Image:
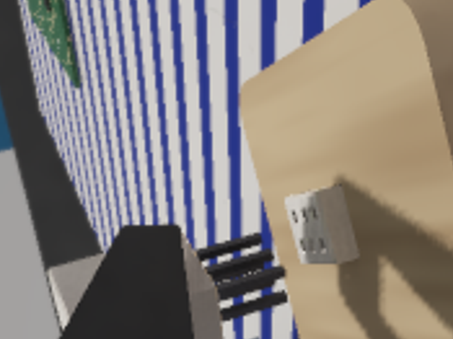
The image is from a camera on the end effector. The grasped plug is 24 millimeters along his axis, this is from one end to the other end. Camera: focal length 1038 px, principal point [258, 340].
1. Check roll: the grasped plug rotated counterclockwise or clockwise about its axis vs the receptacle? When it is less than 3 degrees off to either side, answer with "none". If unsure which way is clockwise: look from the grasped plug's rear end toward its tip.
Clockwise
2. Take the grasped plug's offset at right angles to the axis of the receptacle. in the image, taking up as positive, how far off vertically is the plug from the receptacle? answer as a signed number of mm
-2.9 mm
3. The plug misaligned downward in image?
Yes
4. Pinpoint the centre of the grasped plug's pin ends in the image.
[273, 266]
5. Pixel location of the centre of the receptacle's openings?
[307, 230]
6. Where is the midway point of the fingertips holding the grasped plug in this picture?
[158, 280]
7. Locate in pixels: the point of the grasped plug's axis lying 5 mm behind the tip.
[231, 279]
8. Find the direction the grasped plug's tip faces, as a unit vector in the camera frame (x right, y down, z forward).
[0.93, -0.29, 0.24]
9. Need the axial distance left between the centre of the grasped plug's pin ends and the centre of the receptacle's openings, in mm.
5.7 mm
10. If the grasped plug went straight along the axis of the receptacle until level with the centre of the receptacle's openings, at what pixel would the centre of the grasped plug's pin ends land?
[319, 253]
